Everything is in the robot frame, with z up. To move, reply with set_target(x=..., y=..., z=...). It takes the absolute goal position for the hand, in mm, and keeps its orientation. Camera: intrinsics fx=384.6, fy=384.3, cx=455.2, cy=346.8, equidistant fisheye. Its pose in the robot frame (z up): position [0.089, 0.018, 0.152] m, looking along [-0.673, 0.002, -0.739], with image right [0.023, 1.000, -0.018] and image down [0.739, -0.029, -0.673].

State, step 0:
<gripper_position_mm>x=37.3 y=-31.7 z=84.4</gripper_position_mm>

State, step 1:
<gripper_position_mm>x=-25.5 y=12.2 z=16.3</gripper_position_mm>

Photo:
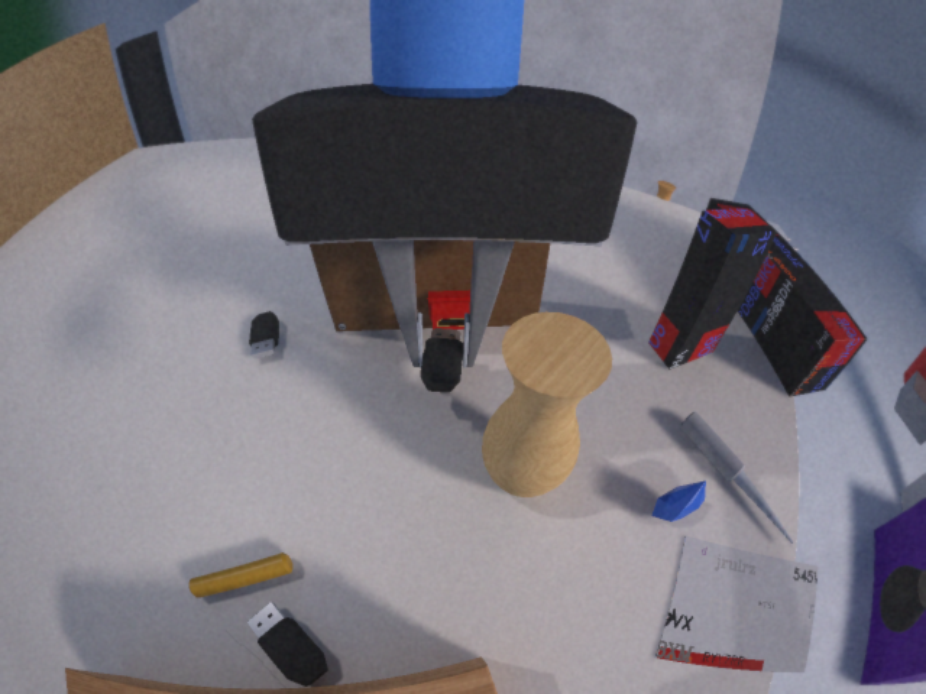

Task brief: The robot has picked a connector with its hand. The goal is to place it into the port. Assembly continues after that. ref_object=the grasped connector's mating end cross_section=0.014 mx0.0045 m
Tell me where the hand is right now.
x=-25.5 y=12.2 z=16.3

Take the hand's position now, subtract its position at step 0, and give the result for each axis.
x=-62.8 y=43.9 z=-68.1

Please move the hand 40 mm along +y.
set_target(x=-25.5, y=52.2, z=16.3)

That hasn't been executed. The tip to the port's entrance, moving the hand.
set_target(x=-32.4, y=15.5, z=15.9)
